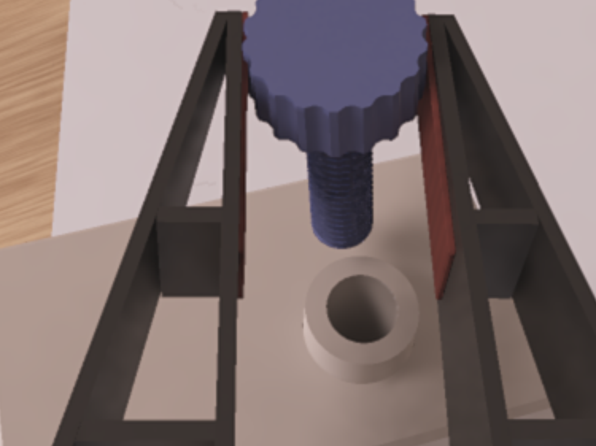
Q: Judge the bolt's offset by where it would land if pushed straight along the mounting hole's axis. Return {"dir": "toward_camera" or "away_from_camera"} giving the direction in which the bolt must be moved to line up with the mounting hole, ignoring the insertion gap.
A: {"dir": "toward_camera"}
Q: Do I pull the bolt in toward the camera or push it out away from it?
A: Pull it in toward the camera, 8.8 mm.
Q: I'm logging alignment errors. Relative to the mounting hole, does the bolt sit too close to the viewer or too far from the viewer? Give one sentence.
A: It sits too far from the viewer.
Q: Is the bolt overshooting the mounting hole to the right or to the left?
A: left
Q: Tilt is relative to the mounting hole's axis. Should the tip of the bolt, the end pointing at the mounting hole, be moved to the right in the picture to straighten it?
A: No
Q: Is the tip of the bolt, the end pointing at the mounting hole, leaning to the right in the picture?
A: Yes
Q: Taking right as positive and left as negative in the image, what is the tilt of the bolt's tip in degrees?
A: 5°
